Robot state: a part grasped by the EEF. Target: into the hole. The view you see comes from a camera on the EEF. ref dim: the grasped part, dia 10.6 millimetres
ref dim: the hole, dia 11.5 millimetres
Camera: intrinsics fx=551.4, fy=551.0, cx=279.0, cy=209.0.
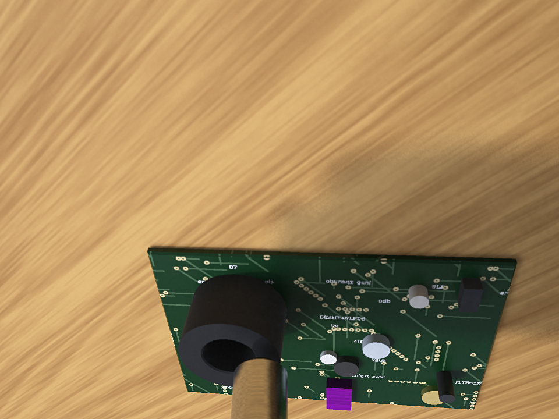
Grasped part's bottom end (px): (260, 367)
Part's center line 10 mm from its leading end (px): (259, 413)
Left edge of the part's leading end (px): (242, 366)
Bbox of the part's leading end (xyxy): [242, 357, 279, 378]
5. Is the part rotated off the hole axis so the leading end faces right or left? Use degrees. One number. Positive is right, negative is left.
-6
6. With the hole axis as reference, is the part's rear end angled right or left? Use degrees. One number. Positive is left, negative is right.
-6
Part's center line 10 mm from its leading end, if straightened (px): (253, 413)
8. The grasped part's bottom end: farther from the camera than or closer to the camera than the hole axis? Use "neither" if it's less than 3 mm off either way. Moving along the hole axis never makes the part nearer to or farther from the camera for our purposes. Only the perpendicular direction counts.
Closer
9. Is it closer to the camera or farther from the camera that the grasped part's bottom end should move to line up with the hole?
Farther
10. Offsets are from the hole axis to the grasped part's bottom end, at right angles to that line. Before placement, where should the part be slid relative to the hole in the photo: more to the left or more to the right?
It should be slid more to the left.
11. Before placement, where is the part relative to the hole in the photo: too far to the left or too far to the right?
It's too far to the right.
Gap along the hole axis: 3.8 mm
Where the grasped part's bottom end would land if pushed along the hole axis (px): (263, 352)
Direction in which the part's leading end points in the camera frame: [0.00, -0.63, 0.77]
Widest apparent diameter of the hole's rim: 54 px
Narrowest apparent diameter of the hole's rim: 32 px
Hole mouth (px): (229, 357)
